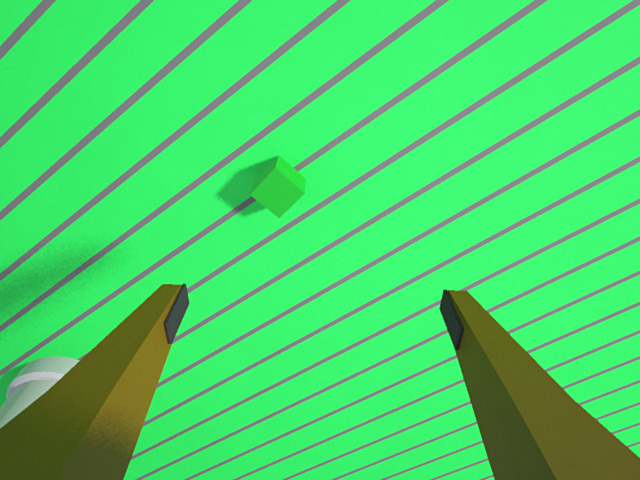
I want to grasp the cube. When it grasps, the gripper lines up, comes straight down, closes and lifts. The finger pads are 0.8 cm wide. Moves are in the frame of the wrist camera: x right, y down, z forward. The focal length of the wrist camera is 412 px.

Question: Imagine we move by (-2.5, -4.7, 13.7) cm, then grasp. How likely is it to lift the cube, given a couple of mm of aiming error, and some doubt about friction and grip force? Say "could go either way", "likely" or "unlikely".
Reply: could go either way
